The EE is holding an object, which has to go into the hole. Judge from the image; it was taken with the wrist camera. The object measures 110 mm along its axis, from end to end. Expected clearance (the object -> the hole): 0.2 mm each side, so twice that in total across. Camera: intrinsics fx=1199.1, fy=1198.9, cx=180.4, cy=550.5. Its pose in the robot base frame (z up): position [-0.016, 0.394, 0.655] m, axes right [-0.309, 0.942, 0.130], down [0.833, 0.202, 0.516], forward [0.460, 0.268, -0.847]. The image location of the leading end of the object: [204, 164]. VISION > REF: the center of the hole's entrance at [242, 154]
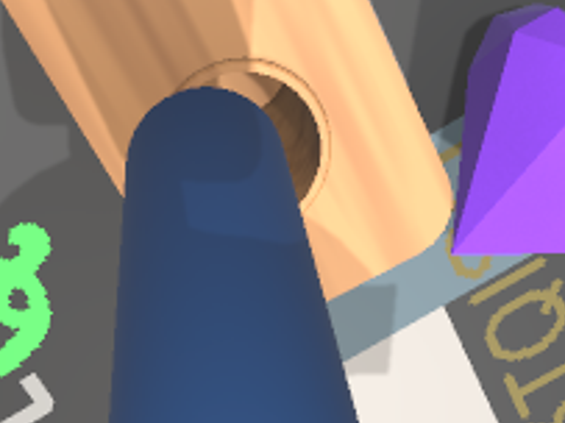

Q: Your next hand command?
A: Move the object 5 mm right. Then push it straight in.

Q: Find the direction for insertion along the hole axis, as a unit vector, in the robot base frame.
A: [-0.11, 0.10, -0.99]

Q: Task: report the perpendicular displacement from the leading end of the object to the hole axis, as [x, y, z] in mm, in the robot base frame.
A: [-1.7, 4.7, 0.7]

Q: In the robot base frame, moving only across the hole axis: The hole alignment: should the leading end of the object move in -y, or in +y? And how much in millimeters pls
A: +y, 5 mm

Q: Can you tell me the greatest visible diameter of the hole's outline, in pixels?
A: 161 px

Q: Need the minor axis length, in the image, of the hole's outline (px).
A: 155 px

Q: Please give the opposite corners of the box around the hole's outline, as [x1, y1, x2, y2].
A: [163, 72, 321, 230]

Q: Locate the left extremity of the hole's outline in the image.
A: [163, 163]

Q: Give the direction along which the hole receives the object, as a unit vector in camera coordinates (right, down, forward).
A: [0.00, -0.58, 0.81]

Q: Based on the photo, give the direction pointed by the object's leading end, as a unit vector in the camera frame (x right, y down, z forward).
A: [-0.02, -0.58, 0.81]

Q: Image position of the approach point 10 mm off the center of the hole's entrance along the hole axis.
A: [245, 179]

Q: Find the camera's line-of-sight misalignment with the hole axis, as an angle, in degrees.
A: 18°

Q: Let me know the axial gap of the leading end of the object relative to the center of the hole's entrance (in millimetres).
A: 4 mm

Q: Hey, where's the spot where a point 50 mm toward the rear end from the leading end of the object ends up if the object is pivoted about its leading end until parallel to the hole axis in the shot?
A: [213, 331]

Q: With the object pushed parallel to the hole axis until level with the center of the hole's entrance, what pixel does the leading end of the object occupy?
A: [204, 155]
